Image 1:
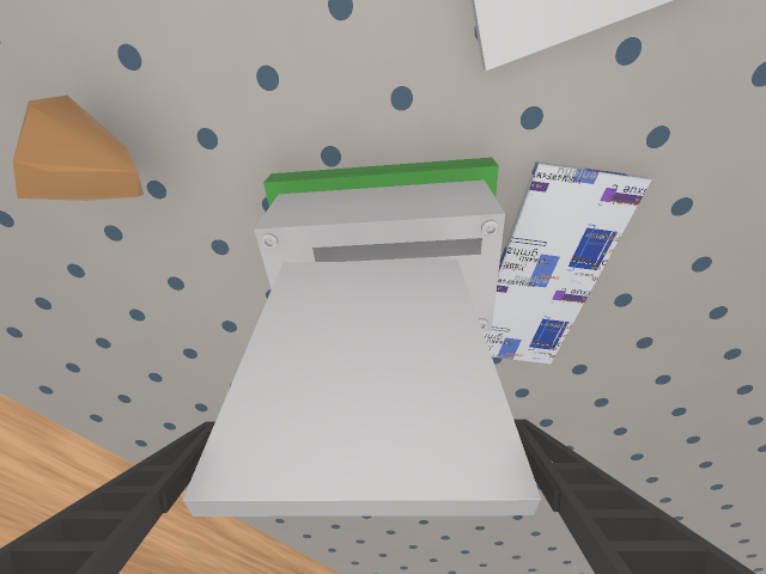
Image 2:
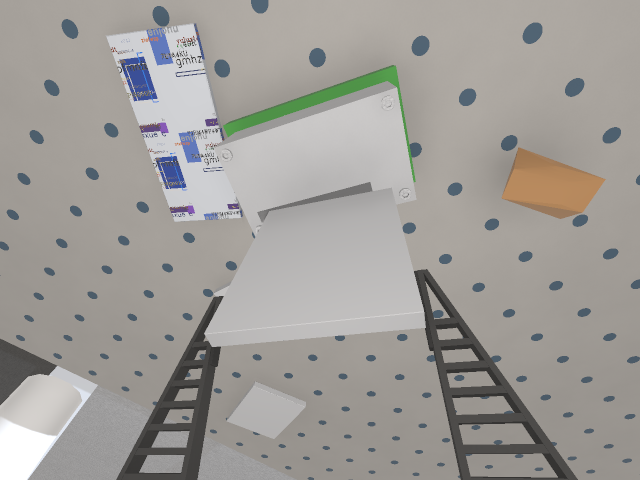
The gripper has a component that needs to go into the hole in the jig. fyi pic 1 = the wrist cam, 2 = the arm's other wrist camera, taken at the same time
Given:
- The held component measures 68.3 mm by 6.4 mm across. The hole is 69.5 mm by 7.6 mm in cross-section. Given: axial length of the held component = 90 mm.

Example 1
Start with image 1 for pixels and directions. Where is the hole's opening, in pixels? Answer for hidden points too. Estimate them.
(396, 251)
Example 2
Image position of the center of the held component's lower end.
(370, 267)
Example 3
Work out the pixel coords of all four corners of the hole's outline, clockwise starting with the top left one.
(312, 247), (482, 237), (480, 254), (315, 263)
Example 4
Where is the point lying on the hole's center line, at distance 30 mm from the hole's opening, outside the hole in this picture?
(397, 292)
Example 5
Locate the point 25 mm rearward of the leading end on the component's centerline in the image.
(368, 306)
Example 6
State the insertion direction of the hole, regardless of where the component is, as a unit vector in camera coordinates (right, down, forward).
[0.04, -0.56, 0.83]
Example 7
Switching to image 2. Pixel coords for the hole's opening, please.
(313, 203)
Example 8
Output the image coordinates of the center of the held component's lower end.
(329, 204)
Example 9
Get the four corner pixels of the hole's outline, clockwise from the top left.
(257, 212), (370, 181), (373, 194), (261, 222)
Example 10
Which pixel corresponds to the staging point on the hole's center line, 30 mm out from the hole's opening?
(308, 227)
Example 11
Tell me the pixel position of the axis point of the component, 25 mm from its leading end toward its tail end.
(325, 227)
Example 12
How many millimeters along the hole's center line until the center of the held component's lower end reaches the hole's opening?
10.7 mm
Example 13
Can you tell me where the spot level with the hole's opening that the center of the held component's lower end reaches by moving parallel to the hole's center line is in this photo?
(329, 197)
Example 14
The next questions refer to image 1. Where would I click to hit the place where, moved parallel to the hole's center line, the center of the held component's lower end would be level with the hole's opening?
(371, 254)
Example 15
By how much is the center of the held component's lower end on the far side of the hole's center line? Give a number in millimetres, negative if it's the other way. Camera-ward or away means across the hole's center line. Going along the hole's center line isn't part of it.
2.1
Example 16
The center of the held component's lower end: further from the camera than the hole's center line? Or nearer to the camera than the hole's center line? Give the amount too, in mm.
2.1 mm further
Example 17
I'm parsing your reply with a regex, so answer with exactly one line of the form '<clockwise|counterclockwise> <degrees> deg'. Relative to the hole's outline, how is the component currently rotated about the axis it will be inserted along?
clockwise 3 deg
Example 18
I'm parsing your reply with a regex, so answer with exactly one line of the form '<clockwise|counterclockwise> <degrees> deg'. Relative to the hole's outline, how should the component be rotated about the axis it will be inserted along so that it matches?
counterclockwise 3 deg
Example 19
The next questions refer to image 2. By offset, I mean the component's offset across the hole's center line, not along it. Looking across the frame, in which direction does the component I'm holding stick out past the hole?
To the right.
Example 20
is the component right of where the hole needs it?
yes
